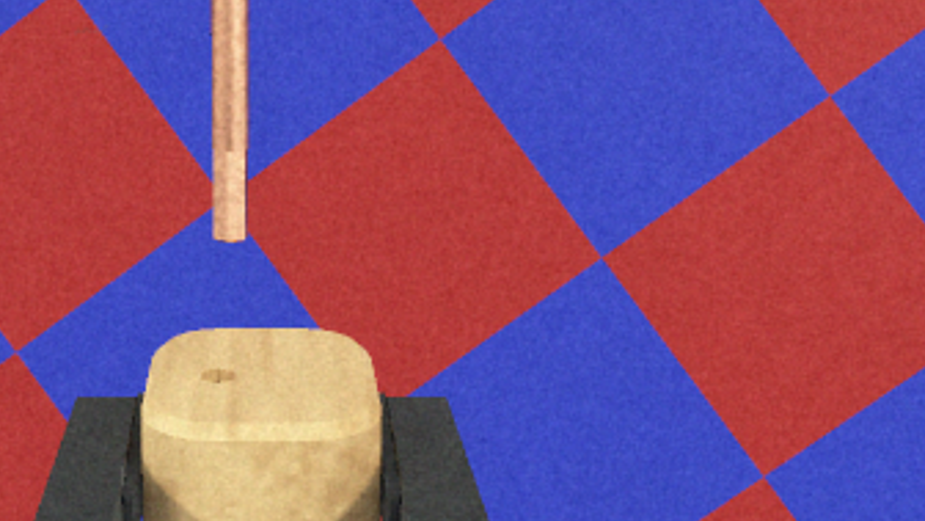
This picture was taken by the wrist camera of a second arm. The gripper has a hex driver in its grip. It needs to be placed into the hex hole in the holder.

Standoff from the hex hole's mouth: 16.7 mm
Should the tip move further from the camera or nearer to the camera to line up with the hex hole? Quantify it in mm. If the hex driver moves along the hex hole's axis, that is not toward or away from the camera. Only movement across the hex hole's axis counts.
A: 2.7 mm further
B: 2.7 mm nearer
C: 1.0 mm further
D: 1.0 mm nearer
A
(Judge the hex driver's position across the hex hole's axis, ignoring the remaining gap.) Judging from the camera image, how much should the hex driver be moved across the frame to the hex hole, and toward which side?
1.6 mm toward the left
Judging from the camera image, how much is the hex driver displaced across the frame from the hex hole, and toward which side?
1.6 mm toward the right
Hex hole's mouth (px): (217, 375)
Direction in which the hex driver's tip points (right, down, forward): [0.00, 0.99, 0.17]
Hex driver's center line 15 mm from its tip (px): (230, 101)
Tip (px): (230, 238)
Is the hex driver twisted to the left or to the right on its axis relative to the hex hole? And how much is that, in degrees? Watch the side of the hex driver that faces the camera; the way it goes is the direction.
Can't tell exactly from this view: somewhere between 17.0 deg left and 18.0 deg right. I'd look again from closer, or from another side.
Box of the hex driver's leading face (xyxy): [213, 234, 248, 243]
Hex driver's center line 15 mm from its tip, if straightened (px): (230, 102)
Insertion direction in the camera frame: [0.00, 0.98, 0.21]
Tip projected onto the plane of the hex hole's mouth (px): (231, 384)
